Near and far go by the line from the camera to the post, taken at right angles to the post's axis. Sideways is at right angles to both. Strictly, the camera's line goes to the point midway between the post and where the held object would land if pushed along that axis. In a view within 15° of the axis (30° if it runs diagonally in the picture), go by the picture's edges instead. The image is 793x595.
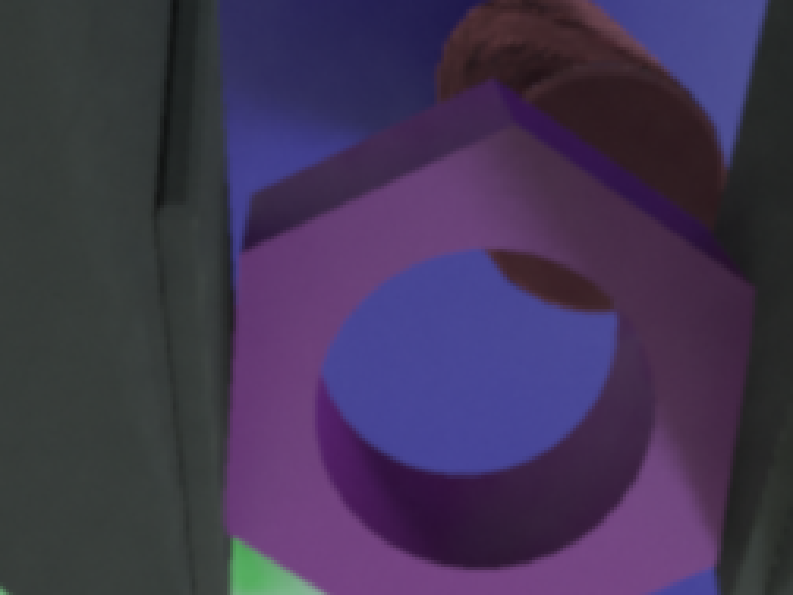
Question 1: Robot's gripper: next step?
Shift the held part 8 mm right and 2 mm closer to the camera. Then push it straight on.
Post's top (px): x=602, y=193
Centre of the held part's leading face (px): x=466, y=334
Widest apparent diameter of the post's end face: 257 px
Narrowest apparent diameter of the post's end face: 243 px
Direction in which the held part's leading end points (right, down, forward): [0.00, -0.32, 0.95]
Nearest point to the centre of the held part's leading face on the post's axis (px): x=622, y=226
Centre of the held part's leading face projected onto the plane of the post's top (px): x=456, y=294
